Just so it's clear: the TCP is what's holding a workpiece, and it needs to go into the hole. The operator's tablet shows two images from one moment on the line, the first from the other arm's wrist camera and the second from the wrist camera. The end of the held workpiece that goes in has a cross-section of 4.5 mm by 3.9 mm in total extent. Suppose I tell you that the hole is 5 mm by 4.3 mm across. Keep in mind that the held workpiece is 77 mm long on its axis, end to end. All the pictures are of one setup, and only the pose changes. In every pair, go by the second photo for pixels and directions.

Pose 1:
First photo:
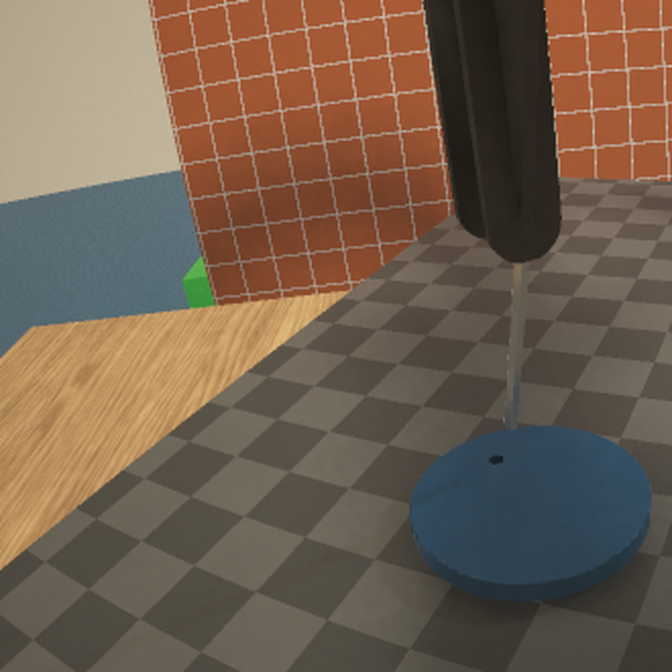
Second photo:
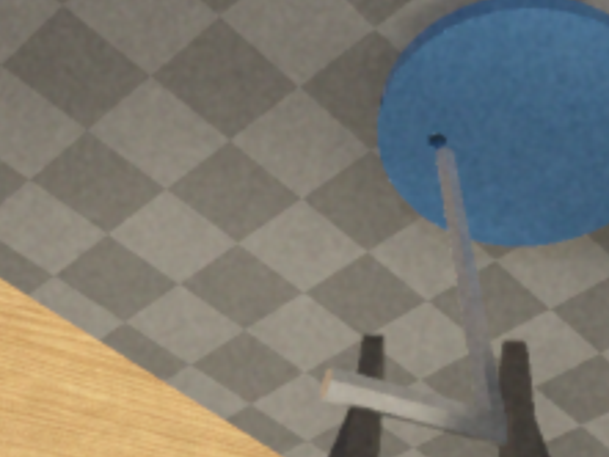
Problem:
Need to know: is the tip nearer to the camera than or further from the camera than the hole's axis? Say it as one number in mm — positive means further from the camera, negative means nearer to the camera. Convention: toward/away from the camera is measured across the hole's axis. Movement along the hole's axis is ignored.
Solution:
-5.4
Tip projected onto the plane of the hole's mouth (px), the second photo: [445, 123]

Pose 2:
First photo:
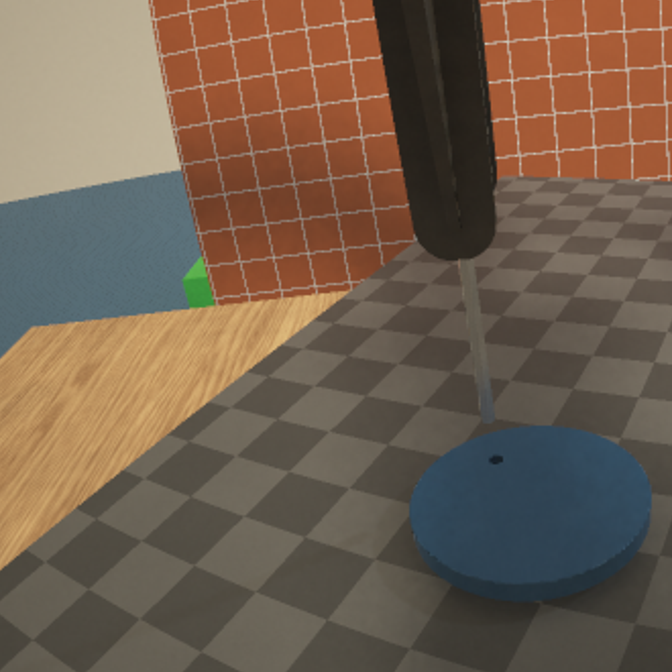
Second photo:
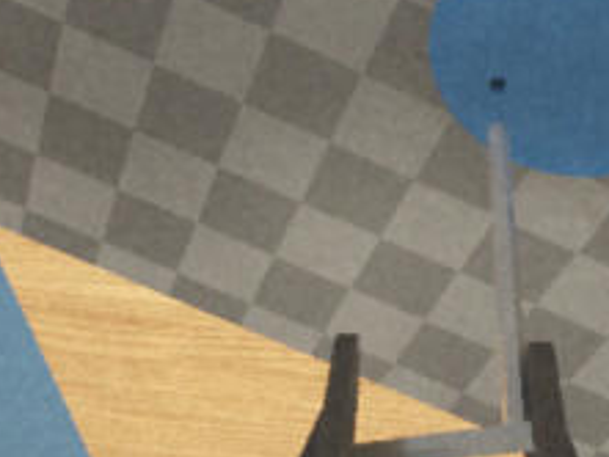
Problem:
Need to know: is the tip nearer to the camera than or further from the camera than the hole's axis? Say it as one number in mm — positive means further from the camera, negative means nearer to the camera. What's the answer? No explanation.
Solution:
0.6
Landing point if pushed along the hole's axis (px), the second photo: [503, 88]

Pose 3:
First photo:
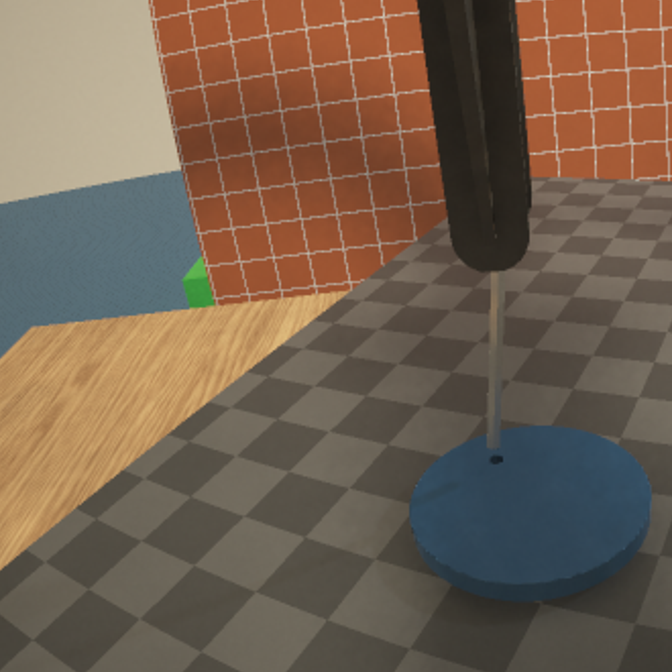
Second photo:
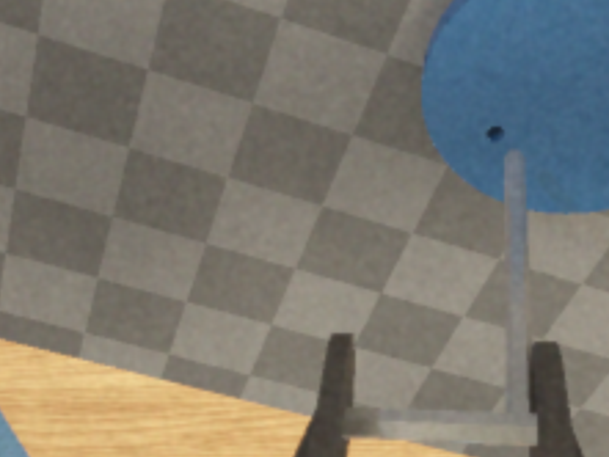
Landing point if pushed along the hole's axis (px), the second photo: [512, 134]

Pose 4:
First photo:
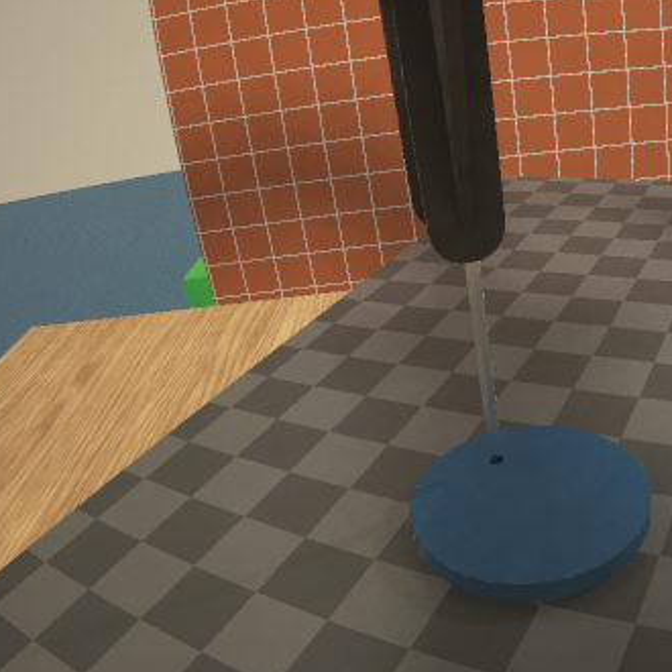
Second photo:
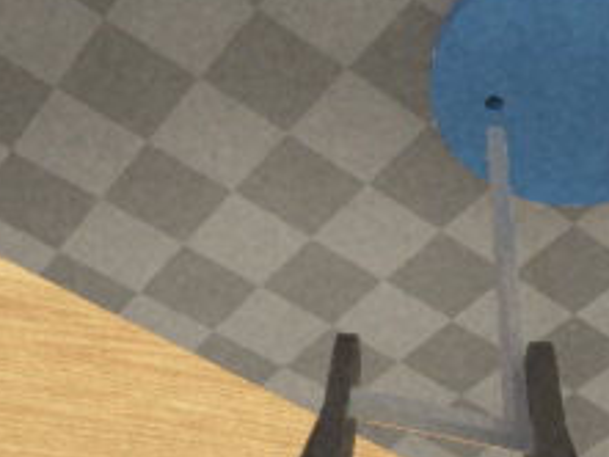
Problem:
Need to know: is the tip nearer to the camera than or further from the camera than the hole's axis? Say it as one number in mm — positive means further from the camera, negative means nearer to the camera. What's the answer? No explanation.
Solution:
-0.2
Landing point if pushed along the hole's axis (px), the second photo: [494, 103]
